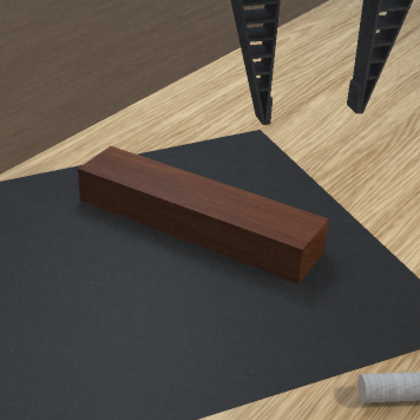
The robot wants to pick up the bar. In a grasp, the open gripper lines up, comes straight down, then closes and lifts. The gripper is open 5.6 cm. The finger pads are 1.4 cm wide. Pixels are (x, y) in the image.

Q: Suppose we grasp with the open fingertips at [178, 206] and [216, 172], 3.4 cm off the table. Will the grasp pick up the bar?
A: No
